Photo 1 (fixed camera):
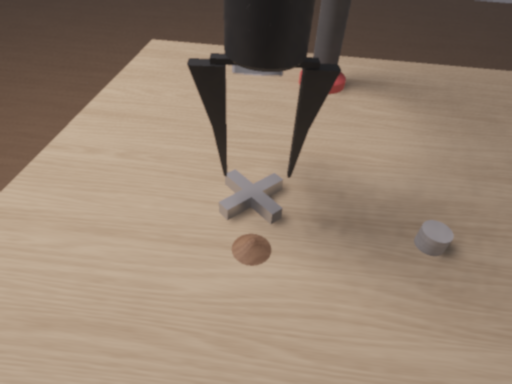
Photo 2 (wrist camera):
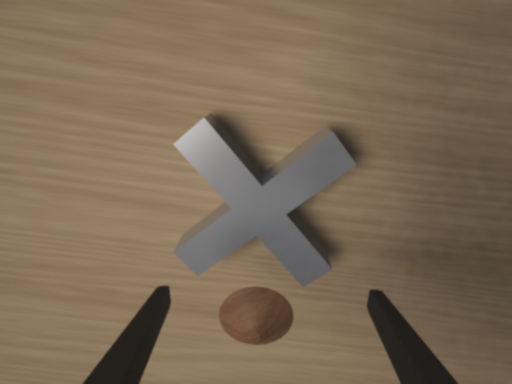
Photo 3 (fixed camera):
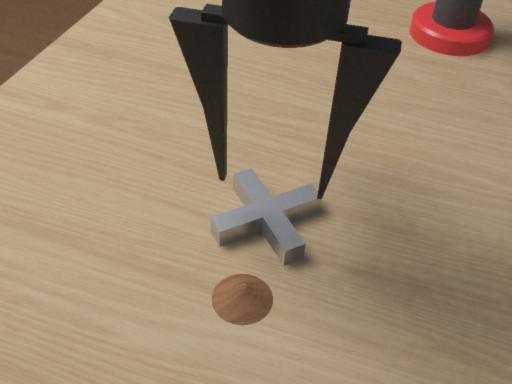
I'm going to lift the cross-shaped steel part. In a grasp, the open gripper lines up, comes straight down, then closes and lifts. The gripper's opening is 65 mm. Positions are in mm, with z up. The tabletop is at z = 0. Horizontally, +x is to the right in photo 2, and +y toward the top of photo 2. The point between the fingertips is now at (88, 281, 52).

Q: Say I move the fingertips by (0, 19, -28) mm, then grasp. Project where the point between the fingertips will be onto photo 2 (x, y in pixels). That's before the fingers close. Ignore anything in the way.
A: (267, 207)

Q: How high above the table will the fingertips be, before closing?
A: 25 mm

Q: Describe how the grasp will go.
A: The fingers miss it, and close on air.

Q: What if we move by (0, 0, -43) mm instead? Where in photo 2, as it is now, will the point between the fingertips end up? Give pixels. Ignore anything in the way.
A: (266, 232)
